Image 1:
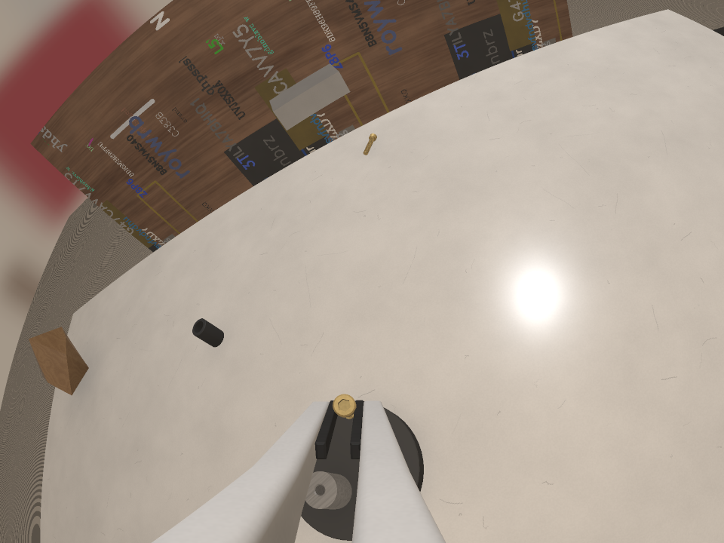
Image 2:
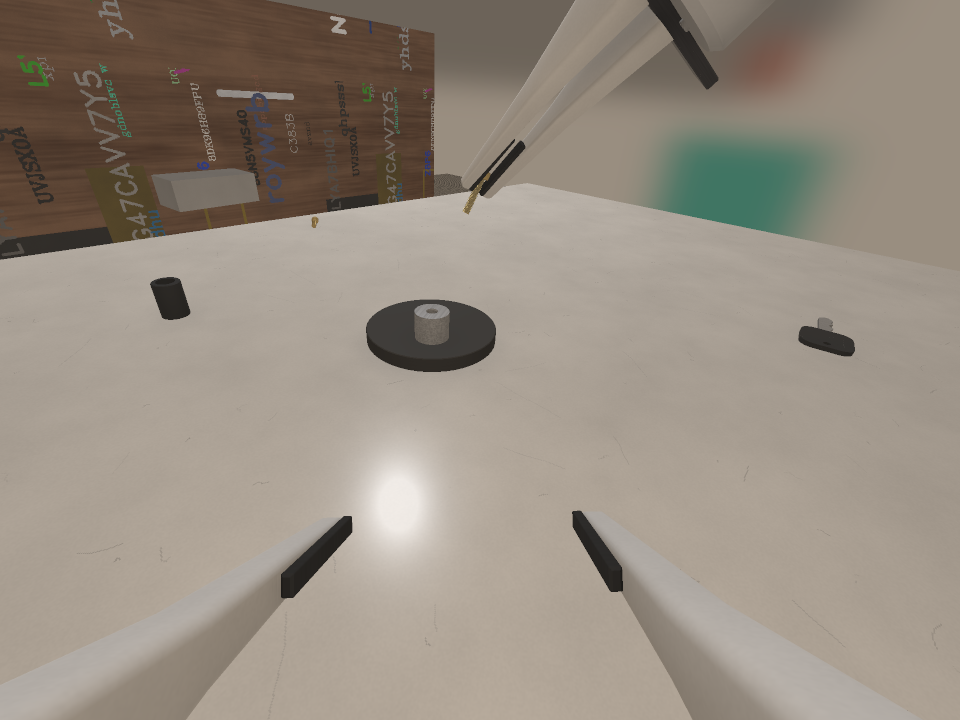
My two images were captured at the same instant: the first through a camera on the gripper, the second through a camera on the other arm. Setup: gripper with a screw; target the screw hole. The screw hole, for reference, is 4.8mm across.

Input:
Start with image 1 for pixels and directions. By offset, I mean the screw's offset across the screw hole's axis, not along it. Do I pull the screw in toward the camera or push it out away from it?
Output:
Push it out away from the camera, 26.5 mm.
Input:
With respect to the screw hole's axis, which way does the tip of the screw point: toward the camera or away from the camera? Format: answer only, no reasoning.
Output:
away
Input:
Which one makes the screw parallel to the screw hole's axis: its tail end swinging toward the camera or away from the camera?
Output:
away
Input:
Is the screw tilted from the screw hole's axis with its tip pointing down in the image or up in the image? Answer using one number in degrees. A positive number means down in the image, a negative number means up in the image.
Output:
-3
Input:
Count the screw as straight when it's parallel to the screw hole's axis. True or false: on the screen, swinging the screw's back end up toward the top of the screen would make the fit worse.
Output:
False
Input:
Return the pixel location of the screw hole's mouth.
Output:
(319, 490)
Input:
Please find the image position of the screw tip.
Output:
(349, 413)
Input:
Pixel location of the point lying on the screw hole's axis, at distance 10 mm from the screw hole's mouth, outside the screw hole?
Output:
(307, 488)
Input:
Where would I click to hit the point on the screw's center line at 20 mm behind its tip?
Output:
(344, 406)
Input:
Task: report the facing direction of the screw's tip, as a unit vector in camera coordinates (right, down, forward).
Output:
[0.03, 0.46, 0.89]
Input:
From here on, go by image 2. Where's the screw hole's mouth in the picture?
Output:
(432, 311)
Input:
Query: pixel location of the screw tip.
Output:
(465, 212)
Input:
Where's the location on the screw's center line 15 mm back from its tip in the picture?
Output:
(478, 185)
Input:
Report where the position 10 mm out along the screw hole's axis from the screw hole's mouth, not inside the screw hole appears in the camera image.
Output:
(432, 292)
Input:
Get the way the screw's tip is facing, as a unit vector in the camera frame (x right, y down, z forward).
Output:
[-0.46, 0.81, 0.38]
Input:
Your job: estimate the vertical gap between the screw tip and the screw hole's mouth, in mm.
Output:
39.3 mm
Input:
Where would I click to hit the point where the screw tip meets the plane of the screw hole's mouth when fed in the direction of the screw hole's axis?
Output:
(462, 283)
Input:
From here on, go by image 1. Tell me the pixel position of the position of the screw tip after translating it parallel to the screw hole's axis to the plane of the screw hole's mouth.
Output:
(391, 433)
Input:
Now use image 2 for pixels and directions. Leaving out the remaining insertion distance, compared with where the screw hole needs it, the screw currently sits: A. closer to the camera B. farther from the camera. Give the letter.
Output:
B
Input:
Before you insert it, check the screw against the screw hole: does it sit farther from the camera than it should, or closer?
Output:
Farther
